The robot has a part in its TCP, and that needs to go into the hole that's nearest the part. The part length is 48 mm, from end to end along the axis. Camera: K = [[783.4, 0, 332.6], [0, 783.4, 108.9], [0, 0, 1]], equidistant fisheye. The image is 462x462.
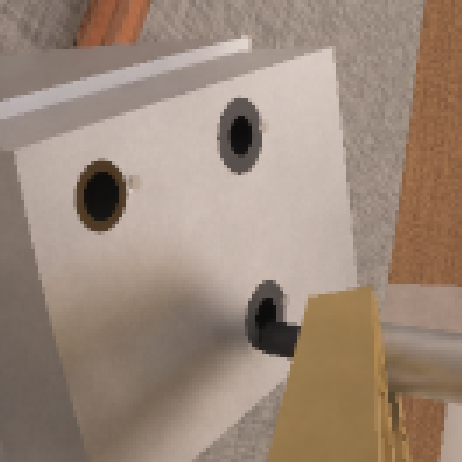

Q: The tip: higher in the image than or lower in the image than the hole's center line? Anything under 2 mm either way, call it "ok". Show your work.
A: Tip at [266, 336], hole at [266, 315]
Gap along the axis ≈ 0.2 mm
Pushed straight in, it lands at [265, 336]
Its miss has a component of 21.1 px down in the image
Scale that way ≈ 6.19 px/mm
Offset = 21.1 / 6.19 = 3.4 mm
Answer: lower
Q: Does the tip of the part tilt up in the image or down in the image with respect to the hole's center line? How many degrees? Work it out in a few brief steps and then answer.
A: Tip at [266, 336]
30 mm back along its center line: [442, 365]
If it were straight, that would be at [442, 365]
The difference has a component of 0.0 px down in the image
At about 6.94 px/mm, that's 0.0 / 6.94 = 0.0 mm
Its rear end leans asin(0.0 / 30) = 0° that way
Answer: 0 degrees
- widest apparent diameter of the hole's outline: 37 px
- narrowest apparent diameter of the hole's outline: 20 px
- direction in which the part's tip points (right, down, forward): [-0.87, 0.00, 0.49]
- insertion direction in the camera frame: [-0.87, 0.00, 0.49]
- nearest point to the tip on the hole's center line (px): [267, 315]
